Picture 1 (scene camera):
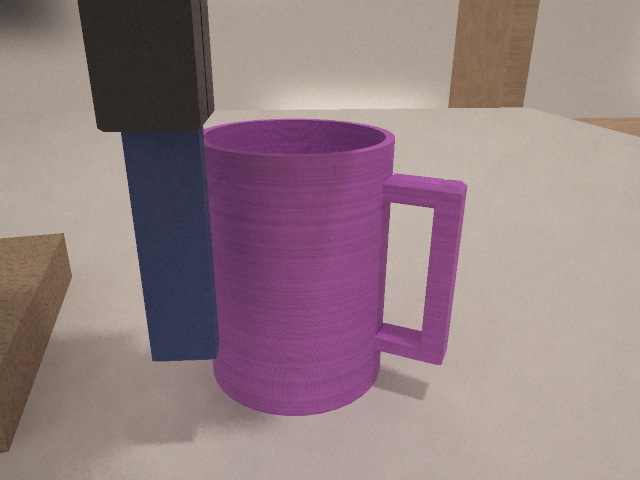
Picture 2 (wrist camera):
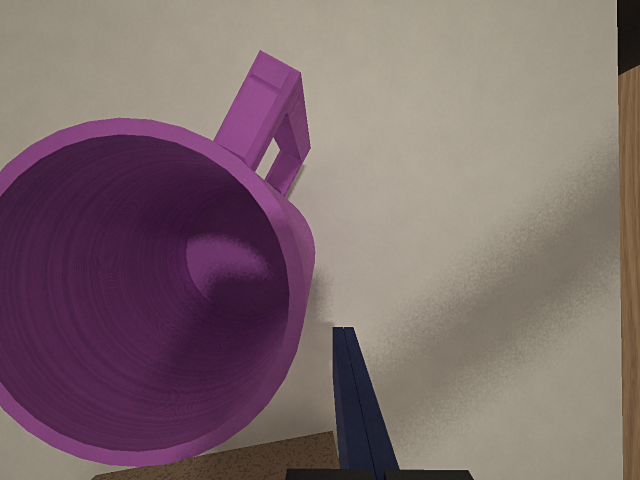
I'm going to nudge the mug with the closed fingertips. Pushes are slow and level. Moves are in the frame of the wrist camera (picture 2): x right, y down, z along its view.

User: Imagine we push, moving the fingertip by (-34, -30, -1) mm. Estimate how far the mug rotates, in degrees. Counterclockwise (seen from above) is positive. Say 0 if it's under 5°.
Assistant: 0
